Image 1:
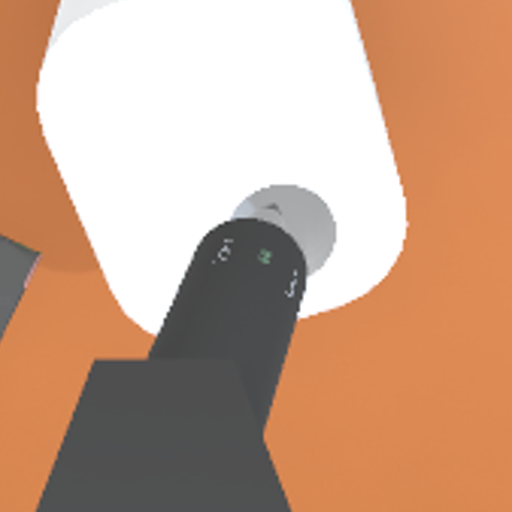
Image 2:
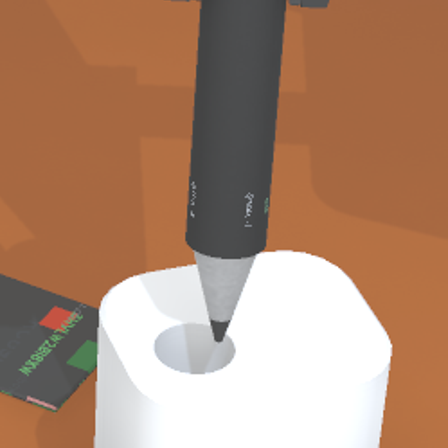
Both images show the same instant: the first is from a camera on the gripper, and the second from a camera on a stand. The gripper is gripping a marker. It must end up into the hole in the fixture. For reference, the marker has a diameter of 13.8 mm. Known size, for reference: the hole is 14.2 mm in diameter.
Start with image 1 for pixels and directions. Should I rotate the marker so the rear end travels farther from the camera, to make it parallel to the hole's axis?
yes
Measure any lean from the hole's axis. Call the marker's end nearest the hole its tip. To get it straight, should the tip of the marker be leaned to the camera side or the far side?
Lean it 2° to the camera side.
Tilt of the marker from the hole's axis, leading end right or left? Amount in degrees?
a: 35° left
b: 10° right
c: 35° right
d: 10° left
b
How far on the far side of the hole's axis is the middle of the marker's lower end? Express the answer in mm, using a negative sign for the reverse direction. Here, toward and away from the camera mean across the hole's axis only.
-4.2
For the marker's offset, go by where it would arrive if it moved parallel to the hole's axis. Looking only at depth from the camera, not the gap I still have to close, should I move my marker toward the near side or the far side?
Toward the far side.
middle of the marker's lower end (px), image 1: [273, 208]
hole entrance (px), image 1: [281, 235]
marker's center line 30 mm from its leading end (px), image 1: [233, 315]
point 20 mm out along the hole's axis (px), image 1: [288, 306]
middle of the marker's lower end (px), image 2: [218, 340]
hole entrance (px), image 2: [194, 348]
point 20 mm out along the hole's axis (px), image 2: [200, 255]
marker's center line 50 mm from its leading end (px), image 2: [238, 69]
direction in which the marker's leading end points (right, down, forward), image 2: [-0.06, 0.87, 0.49]
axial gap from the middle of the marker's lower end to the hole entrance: 1.0 mm
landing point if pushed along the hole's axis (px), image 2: [218, 344]
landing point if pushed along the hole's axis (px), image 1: [273, 205]
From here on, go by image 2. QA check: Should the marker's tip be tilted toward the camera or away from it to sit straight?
The tip should be tilted 10° away from the camera.
